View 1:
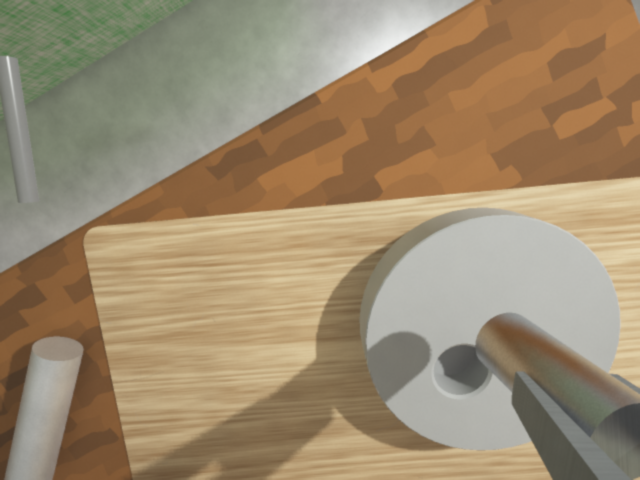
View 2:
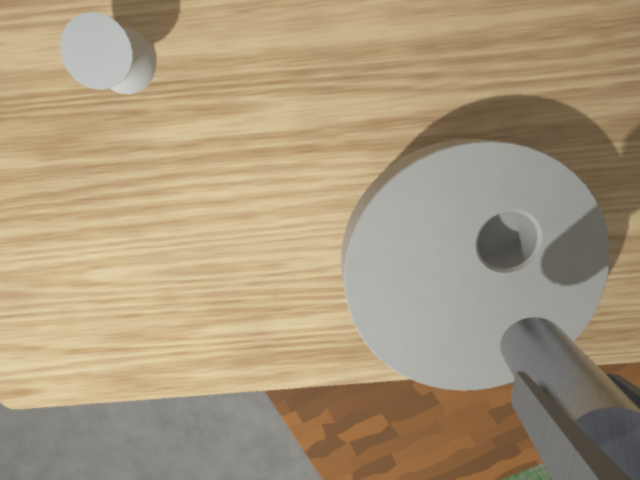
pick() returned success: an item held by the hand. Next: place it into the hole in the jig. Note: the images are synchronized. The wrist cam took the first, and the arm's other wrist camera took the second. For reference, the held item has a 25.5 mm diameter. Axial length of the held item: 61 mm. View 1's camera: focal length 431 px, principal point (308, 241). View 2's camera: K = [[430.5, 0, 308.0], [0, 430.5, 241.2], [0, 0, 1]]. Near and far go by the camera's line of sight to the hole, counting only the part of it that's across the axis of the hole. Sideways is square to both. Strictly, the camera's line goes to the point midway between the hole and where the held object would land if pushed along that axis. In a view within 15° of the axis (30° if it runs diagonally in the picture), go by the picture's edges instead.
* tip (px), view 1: (504, 341)
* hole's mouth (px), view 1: (462, 371)
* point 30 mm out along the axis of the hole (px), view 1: (485, 406)
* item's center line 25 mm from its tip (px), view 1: (544, 374)
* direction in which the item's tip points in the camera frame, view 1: [-0.13, -0.24, 0.96]
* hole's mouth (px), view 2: (508, 241)
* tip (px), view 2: (532, 346)
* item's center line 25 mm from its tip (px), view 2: (557, 378)
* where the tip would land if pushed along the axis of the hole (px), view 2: (495, 309)
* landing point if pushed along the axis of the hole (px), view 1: (472, 308)

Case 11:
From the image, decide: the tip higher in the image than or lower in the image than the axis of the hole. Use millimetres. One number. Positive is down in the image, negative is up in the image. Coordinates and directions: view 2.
+28.7

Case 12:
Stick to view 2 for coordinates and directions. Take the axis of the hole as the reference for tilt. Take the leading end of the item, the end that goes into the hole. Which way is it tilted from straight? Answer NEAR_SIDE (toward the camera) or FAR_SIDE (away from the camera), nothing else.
FAR_SIDE

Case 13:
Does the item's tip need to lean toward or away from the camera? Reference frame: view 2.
It needs to lean toward the camera.

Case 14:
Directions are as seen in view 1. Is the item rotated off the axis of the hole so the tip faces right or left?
left
